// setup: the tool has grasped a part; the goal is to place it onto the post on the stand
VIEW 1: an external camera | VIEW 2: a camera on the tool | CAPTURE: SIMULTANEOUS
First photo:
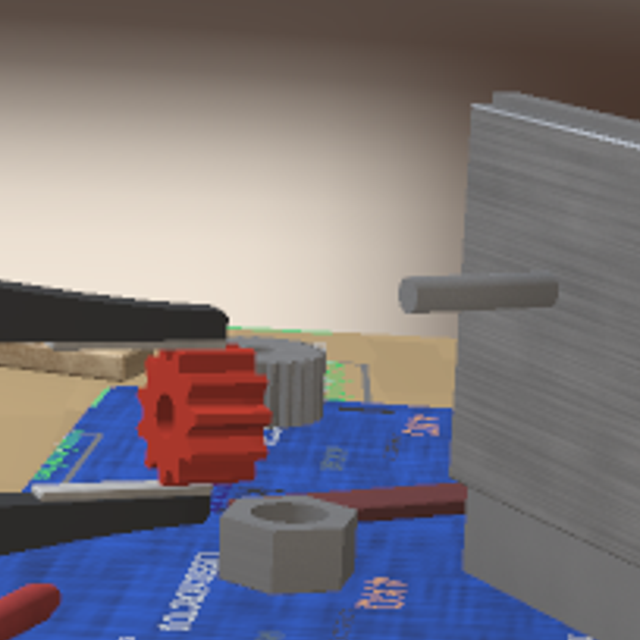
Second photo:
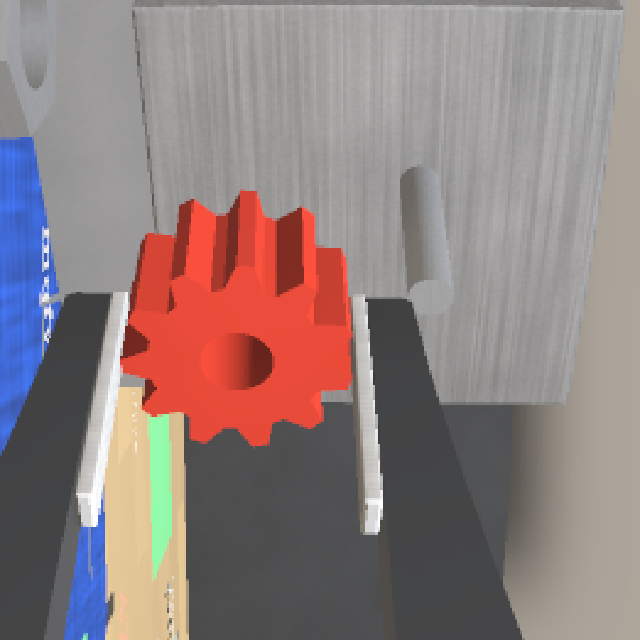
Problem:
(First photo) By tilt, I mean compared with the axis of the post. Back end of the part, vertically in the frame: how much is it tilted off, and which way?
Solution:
3°, up
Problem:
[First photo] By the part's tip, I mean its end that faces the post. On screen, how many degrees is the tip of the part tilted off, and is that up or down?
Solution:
3°, down
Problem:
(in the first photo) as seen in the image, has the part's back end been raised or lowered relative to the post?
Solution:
it's been raised.
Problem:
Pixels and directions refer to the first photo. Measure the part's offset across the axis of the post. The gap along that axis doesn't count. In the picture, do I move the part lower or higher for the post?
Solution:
Move it higher in the picture.
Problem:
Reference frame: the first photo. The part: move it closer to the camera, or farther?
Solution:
Closer
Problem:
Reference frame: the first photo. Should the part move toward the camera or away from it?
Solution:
toward
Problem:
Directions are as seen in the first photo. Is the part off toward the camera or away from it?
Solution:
away
